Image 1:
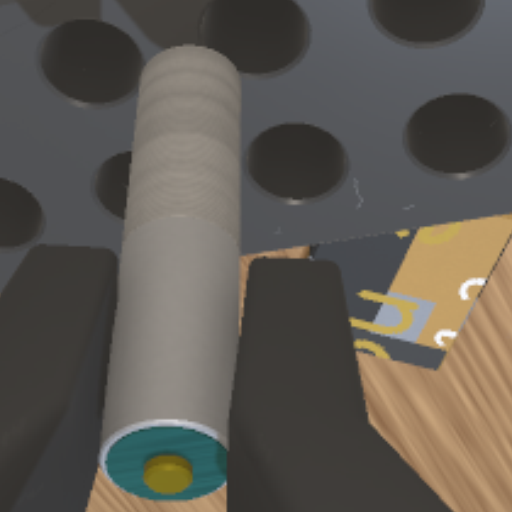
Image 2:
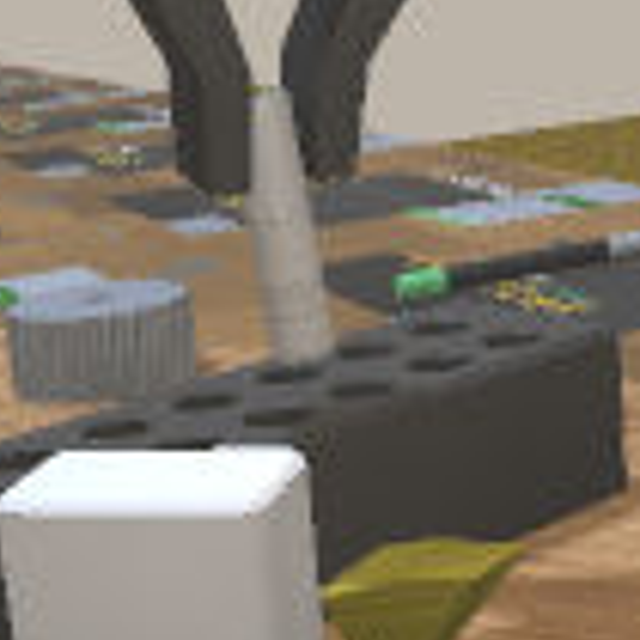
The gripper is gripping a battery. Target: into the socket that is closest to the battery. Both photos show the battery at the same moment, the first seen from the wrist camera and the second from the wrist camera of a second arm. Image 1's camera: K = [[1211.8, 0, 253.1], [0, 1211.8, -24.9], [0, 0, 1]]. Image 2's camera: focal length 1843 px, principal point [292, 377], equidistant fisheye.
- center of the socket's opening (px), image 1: [254, 33]
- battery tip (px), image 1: [190, 82]
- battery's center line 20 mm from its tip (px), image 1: [182, 225]
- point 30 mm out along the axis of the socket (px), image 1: [235, 221]
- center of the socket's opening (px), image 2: [277, 416]
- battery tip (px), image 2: [304, 355]
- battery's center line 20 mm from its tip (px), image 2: [282, 237]
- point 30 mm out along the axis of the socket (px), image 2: [259, 238]
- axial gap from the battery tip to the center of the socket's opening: 9 mm
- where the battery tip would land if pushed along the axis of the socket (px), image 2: [310, 408]
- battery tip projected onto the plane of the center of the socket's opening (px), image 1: [198, 33]
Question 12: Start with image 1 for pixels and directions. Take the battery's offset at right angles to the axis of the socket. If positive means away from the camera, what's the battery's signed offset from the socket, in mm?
+1 mm
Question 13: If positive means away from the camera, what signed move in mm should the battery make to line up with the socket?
-1 mm
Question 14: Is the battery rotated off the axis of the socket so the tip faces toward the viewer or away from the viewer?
toward
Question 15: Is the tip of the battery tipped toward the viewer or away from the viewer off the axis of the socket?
toward
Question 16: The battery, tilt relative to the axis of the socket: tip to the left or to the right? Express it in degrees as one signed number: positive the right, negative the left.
-3.8
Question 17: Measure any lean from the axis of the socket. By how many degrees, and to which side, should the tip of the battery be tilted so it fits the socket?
3.8° to the right
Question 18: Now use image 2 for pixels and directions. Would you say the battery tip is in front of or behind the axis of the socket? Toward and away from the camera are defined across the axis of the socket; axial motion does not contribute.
behind
